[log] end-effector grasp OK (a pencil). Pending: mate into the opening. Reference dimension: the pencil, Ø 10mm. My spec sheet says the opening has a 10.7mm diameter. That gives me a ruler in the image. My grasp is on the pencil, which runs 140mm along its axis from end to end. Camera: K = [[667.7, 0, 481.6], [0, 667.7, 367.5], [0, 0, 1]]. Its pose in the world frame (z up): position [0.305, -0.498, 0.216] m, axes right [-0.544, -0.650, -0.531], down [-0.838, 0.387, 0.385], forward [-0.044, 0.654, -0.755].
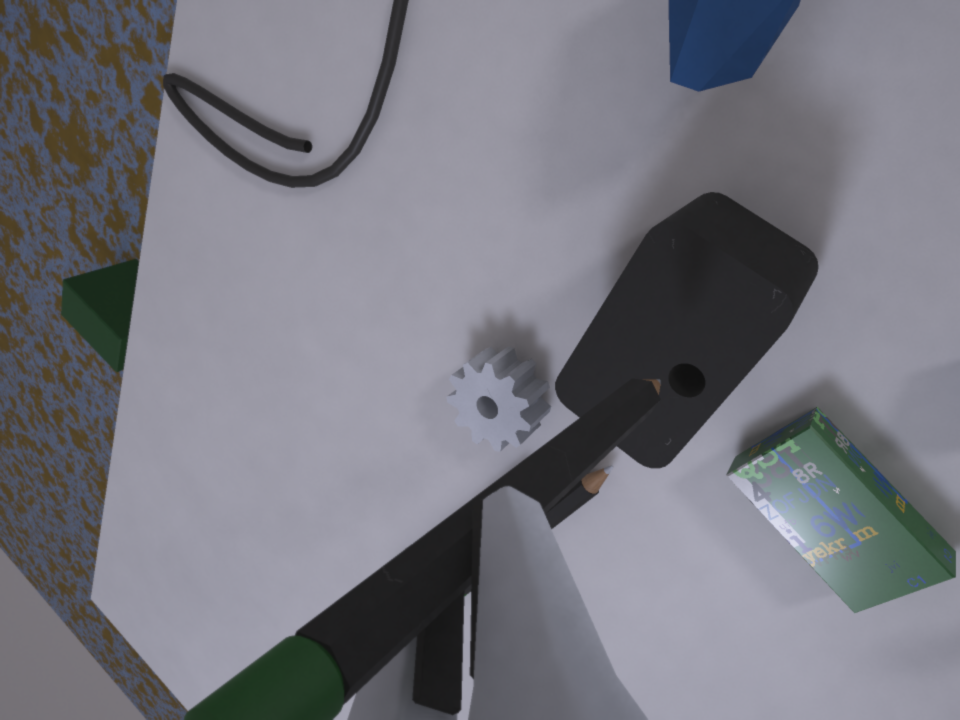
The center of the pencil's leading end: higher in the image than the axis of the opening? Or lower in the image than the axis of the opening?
higher
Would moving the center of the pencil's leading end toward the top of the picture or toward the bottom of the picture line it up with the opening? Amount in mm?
6 mm down
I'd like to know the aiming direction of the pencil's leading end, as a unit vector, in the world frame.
[-0.12, 0.11, -0.99]
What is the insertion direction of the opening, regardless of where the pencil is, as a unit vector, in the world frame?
[0.00, 0.00, -1.00]
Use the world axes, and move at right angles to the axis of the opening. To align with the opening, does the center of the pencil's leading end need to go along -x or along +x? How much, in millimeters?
7 mm -x
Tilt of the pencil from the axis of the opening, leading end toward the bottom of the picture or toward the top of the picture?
down
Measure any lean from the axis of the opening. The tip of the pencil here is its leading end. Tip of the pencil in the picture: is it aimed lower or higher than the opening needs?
lower
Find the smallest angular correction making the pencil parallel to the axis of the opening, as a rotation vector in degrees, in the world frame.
[-6, -7, 0]
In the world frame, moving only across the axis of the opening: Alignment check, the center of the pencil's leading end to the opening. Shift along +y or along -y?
+y
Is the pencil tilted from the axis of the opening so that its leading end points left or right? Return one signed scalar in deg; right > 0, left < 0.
0
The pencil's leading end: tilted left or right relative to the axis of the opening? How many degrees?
0 degrees
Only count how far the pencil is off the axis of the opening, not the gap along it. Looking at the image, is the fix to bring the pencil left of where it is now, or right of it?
The fix is to bring it right.
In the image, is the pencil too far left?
Yes
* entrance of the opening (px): (686, 380)
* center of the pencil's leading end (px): (658, 381)
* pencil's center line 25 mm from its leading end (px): (626, 408)
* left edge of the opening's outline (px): (668, 375)
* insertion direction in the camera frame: [0.53, -0.38, 0.75]
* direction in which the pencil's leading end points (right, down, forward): [0.52, -0.24, 0.82]
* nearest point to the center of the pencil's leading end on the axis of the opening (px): (668, 405)
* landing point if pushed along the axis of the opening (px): (678, 358)
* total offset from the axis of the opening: 7 mm
